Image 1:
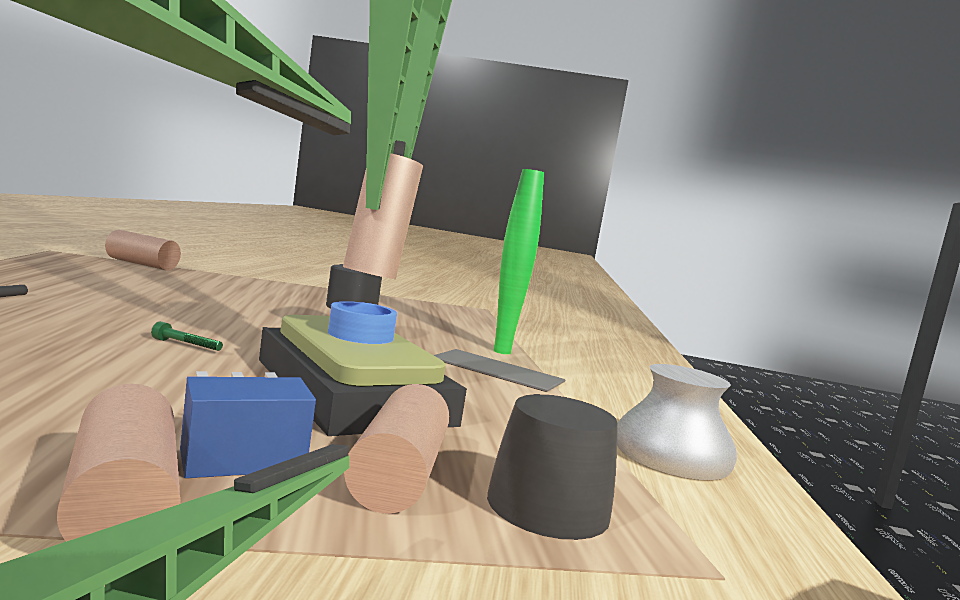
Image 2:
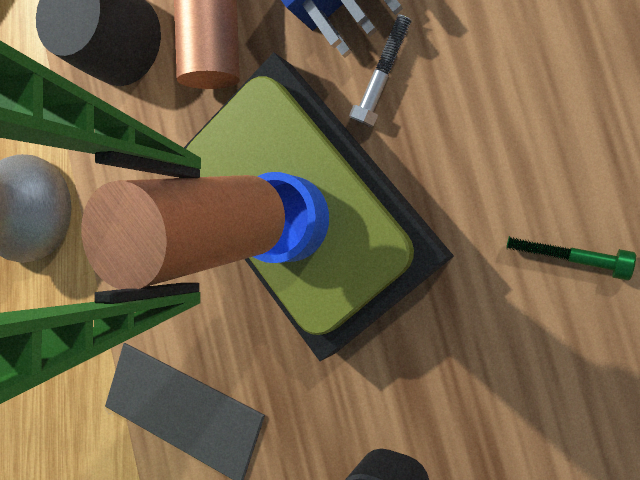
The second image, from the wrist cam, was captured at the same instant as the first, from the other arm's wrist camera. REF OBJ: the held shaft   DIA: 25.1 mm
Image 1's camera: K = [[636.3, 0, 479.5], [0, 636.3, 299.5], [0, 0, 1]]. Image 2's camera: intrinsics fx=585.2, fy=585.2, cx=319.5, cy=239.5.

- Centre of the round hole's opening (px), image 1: (364, 308)
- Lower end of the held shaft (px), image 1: (369, 273)
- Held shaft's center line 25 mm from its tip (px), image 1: (381, 221)
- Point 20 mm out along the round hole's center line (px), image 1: (370, 266)
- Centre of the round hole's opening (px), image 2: (273, 217)
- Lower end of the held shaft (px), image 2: (249, 215)
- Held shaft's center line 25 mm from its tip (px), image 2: (200, 223)
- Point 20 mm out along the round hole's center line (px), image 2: (244, 214)
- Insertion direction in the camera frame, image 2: [0.36, 0.00, 0.93]
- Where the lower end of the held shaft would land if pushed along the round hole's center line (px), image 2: (273, 217)
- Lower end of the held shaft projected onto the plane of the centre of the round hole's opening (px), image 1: (364, 308)
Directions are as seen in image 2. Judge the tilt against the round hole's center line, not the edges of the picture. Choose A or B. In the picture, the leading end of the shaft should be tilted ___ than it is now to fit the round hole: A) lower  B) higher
A
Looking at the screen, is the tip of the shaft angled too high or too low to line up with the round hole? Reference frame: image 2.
Too high
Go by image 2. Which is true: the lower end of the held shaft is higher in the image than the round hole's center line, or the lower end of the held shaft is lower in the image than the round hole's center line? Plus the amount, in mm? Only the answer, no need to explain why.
0.1 mm lower
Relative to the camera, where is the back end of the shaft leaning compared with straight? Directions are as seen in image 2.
Away from the camera
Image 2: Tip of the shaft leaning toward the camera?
Yes
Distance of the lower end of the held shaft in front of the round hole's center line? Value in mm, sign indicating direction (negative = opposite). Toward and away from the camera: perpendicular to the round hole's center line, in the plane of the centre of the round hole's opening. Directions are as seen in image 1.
-0.2
